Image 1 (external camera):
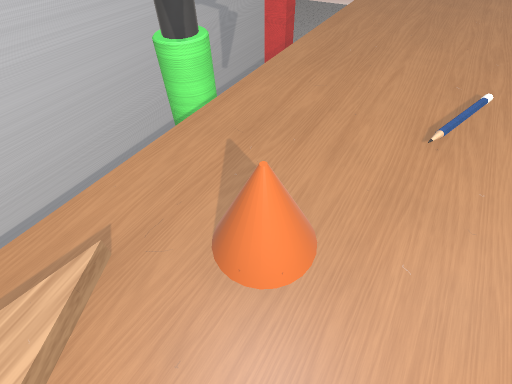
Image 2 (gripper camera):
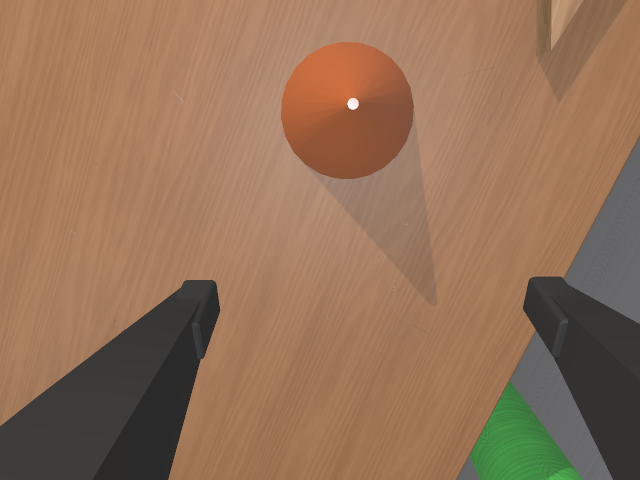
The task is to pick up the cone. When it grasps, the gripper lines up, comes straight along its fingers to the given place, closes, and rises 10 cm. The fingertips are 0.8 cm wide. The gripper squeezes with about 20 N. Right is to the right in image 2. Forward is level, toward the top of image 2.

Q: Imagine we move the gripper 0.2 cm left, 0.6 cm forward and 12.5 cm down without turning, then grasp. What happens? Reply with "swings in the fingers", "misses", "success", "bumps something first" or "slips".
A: misses

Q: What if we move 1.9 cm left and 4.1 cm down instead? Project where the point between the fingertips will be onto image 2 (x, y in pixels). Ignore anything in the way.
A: (306, 255)

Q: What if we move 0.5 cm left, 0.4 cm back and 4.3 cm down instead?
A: (345, 264)
